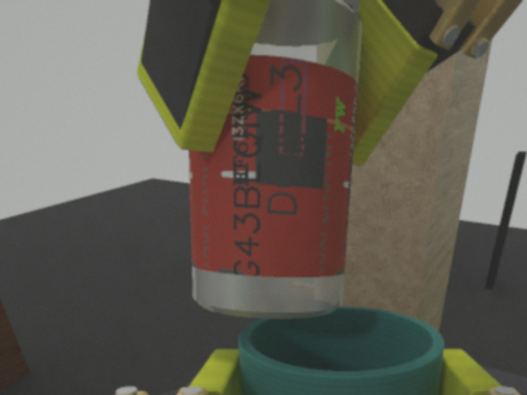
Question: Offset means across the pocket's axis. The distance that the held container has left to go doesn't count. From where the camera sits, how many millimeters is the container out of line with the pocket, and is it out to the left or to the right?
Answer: 21.7 mm, to the left
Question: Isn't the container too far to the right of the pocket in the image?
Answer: No
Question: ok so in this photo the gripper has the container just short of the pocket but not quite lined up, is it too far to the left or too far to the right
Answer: too far to the left
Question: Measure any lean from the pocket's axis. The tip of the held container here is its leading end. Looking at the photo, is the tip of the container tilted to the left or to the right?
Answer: To the left.
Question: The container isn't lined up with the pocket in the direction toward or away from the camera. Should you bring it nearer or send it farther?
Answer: Nearer
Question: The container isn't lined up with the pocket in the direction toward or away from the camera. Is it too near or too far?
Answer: Too far
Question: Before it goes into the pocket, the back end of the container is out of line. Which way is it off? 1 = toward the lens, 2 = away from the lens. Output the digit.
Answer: 2
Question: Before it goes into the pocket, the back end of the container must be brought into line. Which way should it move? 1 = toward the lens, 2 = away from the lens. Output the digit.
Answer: 1
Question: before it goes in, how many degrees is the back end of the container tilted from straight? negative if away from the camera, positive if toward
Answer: -6.0°
